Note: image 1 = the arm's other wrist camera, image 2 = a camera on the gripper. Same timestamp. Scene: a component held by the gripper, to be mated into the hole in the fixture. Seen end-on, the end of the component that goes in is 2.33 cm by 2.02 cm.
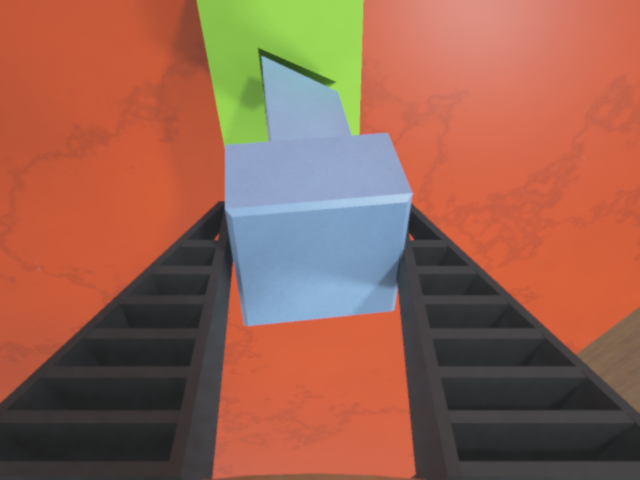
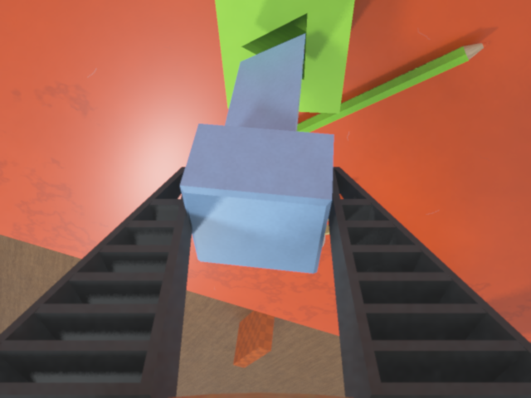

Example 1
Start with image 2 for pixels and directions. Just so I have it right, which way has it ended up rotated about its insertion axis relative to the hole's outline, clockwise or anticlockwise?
Clockwise
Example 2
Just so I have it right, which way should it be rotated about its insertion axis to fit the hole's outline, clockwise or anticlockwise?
Anticlockwise
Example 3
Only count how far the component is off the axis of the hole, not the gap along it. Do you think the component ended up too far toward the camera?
No
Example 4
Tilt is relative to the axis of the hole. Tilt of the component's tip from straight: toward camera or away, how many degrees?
Toward, 2°
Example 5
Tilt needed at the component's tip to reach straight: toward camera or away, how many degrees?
Away, 2°
